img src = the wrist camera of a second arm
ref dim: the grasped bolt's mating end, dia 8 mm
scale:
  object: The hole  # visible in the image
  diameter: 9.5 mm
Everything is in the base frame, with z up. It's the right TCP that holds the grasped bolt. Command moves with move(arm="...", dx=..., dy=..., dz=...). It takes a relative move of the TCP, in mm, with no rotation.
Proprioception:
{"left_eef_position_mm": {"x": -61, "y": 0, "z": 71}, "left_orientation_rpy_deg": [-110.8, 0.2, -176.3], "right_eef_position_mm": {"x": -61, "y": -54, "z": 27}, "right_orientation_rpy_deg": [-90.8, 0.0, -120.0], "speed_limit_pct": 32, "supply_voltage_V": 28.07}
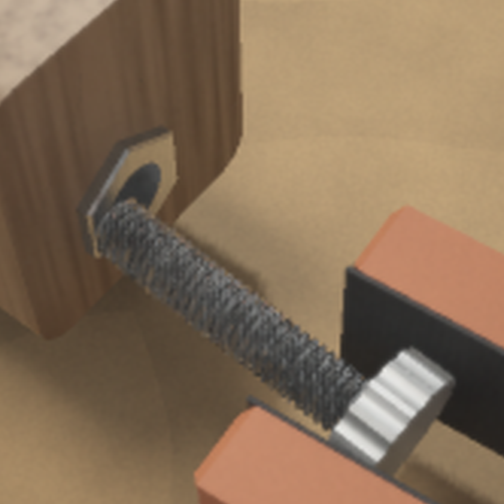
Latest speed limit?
32%
